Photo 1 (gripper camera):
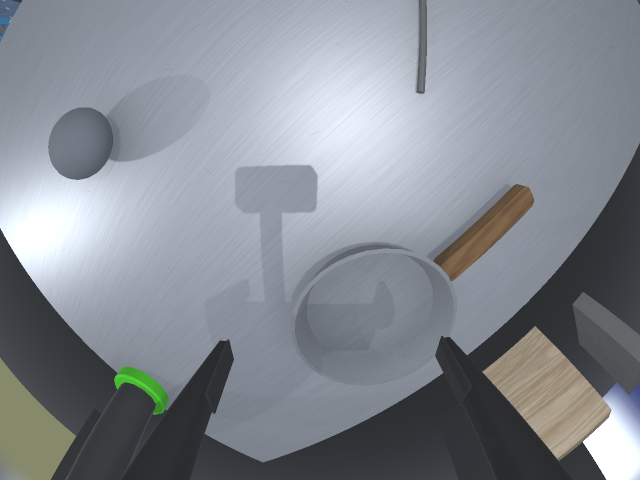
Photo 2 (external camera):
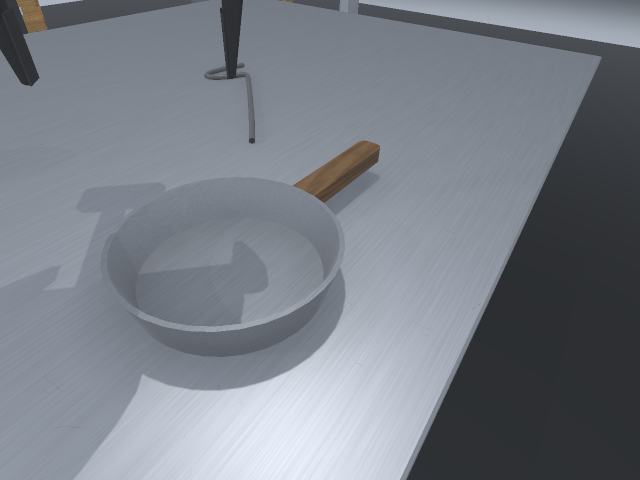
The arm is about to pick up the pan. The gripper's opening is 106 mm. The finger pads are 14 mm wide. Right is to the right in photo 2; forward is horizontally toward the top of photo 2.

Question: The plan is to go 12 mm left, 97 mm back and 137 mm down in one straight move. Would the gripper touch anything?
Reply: Yes
